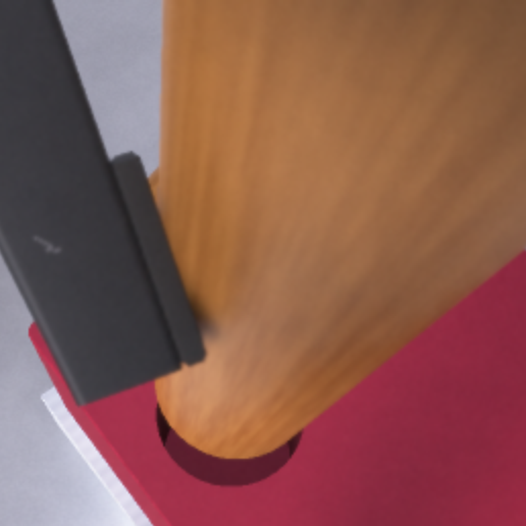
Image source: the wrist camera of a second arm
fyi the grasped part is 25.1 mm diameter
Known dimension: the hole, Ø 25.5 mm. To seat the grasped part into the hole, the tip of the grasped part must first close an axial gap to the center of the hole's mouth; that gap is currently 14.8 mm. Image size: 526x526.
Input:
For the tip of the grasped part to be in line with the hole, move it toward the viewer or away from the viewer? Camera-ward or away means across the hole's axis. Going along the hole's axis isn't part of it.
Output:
toward

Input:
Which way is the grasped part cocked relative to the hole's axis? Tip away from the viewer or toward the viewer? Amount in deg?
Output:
away, 8°

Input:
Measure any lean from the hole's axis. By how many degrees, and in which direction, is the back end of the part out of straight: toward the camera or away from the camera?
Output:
8°, toward the camera

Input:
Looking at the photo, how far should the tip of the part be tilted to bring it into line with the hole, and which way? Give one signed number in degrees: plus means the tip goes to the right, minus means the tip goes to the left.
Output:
5°

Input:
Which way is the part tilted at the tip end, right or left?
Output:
Left
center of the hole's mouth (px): [230, 414]
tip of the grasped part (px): [235, 378]
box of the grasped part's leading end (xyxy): [154, 300, 315, 459]
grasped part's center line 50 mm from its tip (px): [286, 277]
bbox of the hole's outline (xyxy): [156, 345, 304, 486]
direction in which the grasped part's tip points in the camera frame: [-0.16, 0.08, 0.98]
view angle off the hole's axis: 18°
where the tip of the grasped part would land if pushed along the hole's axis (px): [233, 408]
